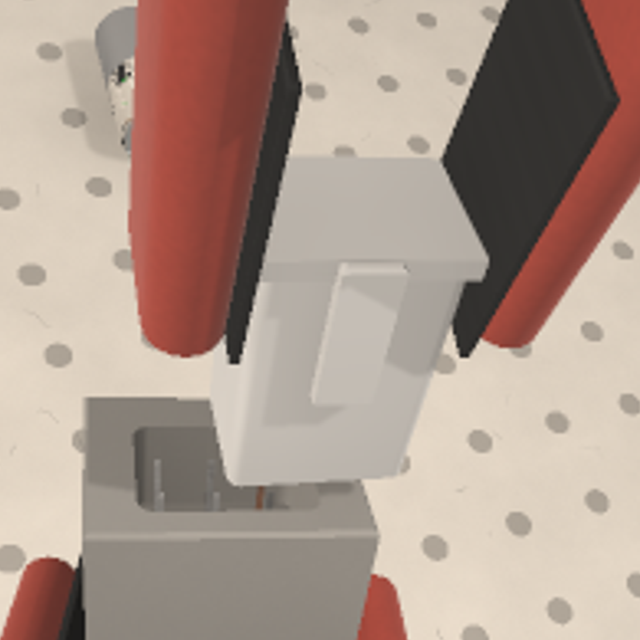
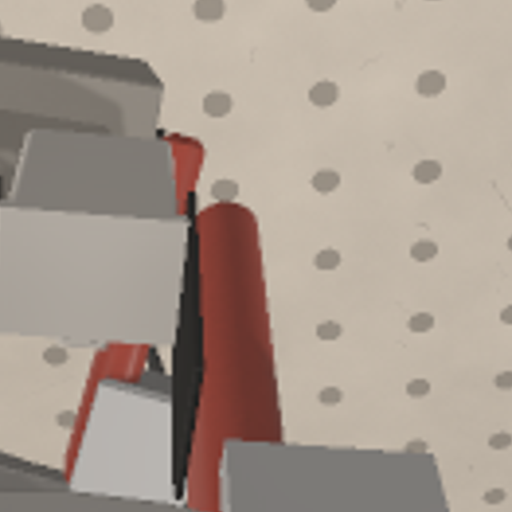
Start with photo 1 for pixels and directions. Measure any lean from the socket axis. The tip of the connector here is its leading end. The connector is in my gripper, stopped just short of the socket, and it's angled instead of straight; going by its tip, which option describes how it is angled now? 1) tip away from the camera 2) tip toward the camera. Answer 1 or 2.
1

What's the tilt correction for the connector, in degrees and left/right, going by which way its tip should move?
2.2° right

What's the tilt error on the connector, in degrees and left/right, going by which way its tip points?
2.2° left

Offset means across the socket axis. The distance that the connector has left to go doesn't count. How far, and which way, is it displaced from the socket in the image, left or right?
8.1 mm right

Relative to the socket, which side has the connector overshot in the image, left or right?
Right

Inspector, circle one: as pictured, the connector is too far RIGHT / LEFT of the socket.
Right

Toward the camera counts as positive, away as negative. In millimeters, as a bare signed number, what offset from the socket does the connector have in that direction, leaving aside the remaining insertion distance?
-1.7

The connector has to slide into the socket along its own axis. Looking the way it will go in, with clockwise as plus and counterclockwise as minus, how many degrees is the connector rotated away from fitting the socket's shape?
-4.2°

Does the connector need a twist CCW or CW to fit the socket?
It needs a 4.2° twist CW.

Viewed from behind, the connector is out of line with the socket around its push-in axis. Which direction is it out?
Counterclockwise
